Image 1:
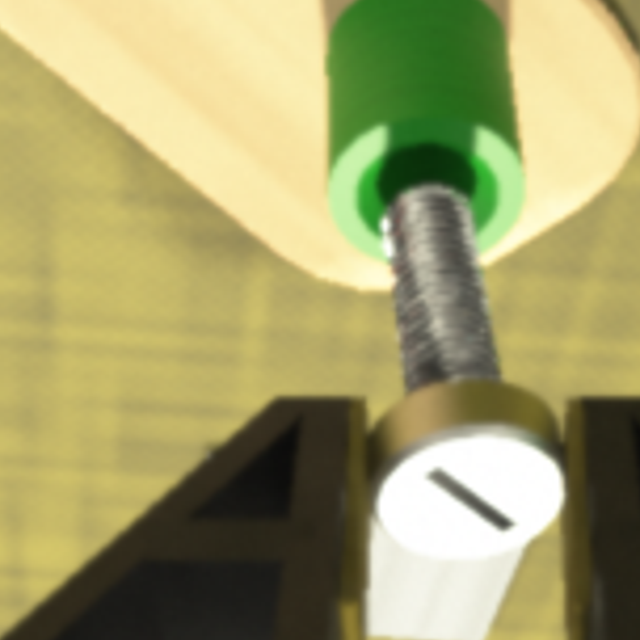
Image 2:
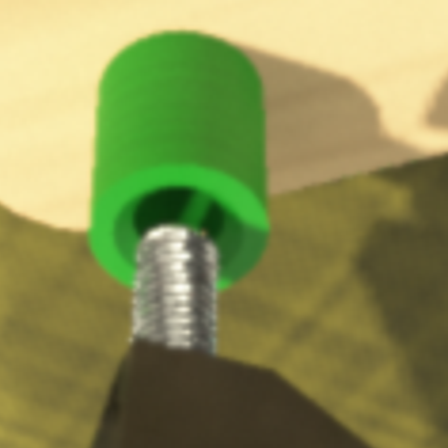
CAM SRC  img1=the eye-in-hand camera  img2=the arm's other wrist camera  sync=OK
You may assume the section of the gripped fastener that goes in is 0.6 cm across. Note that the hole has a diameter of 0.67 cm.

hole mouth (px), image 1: [427, 197]
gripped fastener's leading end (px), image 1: [427, 218]
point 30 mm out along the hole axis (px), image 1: [453, 564]
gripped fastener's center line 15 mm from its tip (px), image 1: [454, 387]
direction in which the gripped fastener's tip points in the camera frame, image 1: [-0.12, -0.78, 0.61]
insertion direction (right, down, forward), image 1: [-0.06, -0.79, 0.61]
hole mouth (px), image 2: [178, 234]
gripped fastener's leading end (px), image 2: [177, 252]
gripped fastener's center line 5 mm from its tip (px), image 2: [175, 306]
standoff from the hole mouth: 2.0 mm
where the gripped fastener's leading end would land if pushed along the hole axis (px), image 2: [177, 233]
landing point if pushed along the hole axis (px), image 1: [426, 198]
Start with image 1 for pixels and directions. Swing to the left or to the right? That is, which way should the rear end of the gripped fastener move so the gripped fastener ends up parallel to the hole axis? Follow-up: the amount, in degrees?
left, 3 degrees
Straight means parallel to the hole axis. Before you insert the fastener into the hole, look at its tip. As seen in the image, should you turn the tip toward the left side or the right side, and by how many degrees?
The right side, 3 degrees
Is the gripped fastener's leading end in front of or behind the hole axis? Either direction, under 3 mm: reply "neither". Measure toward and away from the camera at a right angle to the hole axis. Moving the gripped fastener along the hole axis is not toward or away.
neither
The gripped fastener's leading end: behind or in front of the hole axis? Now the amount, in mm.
behind, 0.1 mm
